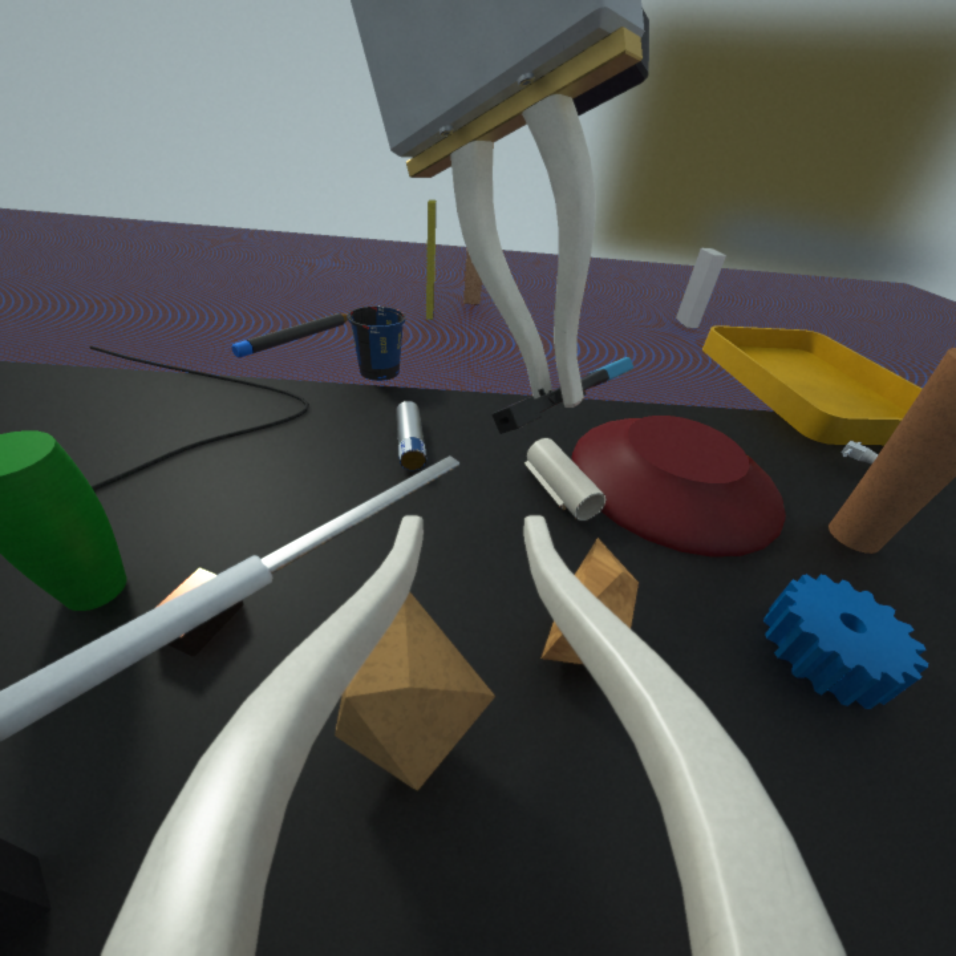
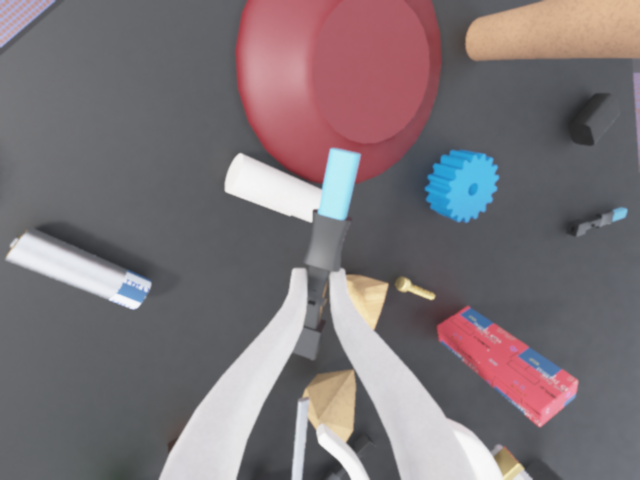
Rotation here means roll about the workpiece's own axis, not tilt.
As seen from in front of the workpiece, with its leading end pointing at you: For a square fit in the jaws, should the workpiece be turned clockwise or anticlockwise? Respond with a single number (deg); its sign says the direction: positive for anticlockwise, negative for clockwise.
-15
